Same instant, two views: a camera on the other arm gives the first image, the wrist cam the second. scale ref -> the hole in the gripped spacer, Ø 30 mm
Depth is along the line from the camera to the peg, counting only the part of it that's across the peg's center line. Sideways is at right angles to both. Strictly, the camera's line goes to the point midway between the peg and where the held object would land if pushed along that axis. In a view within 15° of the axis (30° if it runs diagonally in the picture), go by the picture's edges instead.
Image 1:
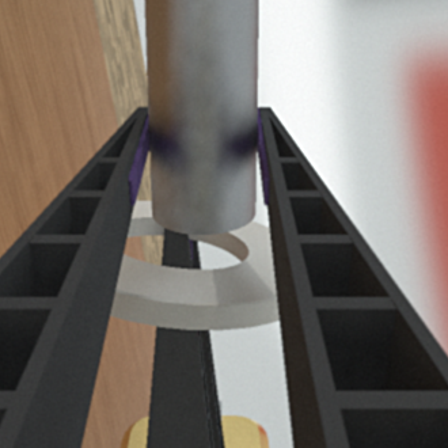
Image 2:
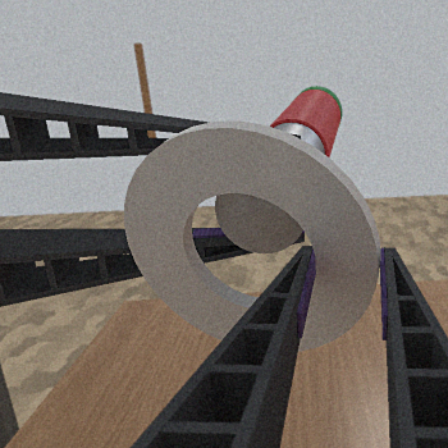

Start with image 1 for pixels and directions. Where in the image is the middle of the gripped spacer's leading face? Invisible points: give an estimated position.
[177, 240]
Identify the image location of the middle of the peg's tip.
[204, 210]
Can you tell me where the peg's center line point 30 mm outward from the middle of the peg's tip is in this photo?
[205, 338]
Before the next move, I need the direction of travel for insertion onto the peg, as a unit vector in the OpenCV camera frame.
[0.00, -0.97, -0.25]
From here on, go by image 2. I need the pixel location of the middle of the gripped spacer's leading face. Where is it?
[255, 245]
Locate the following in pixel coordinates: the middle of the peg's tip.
[260, 212]
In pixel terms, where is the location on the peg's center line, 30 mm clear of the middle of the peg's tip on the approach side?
[228, 268]
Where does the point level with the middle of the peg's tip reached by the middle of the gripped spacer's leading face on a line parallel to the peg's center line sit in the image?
[261, 234]
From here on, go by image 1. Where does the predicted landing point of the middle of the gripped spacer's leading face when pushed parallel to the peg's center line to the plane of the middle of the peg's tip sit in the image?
[176, 211]
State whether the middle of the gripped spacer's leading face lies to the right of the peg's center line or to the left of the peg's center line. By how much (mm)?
Left, 5.6 mm
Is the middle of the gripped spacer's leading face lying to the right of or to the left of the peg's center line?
Left
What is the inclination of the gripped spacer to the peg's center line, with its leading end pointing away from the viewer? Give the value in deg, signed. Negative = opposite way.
8.4
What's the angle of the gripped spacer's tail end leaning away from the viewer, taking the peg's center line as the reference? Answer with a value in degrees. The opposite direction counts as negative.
-8.4
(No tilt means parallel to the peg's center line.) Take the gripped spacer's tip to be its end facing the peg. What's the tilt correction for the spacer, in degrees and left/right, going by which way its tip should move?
9.3° left
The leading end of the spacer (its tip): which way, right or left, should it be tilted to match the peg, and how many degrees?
Left, 9.3°
